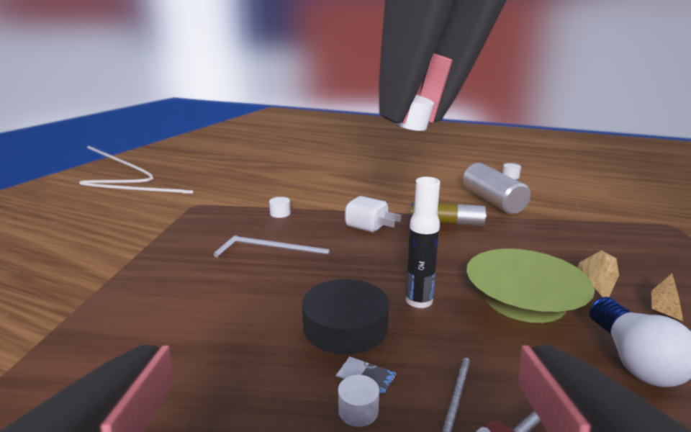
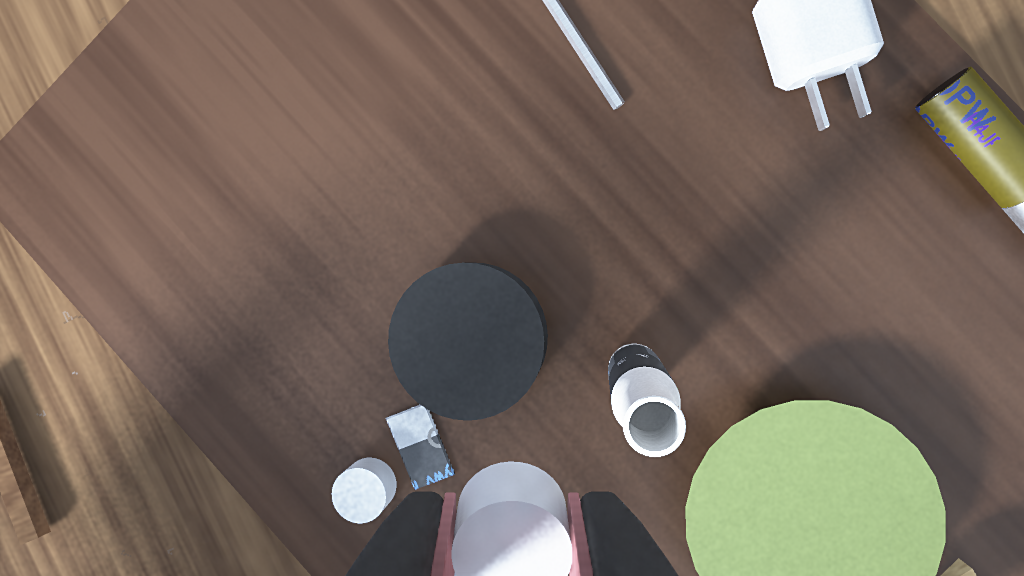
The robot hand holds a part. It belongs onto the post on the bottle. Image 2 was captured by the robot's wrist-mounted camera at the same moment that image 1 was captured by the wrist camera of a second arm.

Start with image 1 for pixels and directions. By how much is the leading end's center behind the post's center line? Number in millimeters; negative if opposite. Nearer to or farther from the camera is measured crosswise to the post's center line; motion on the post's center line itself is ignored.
-25
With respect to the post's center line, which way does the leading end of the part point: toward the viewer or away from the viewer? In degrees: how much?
2° away
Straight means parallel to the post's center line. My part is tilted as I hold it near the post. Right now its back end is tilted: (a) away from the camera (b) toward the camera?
b
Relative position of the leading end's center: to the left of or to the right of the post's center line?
left
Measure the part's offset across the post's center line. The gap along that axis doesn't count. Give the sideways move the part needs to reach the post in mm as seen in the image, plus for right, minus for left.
+13 mm
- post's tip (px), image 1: (428, 180)
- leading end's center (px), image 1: (408, 124)
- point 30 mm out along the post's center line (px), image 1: (431, 130)
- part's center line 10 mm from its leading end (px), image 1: (413, 105)
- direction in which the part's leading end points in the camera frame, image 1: [-0.21, 0.87, 0.45]
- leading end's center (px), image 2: (511, 510)
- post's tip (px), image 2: (654, 426)
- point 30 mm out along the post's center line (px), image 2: (667, 464)
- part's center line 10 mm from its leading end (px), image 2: (511, 543)
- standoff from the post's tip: 39 mm
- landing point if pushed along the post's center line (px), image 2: (531, 451)
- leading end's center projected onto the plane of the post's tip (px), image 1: (404, 194)
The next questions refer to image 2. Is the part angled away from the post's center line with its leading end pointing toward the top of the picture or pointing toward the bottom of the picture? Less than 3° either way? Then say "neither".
up
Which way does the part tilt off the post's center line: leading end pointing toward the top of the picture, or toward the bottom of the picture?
up
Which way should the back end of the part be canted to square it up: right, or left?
It should be canted left.
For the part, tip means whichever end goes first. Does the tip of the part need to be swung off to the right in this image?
Yes.
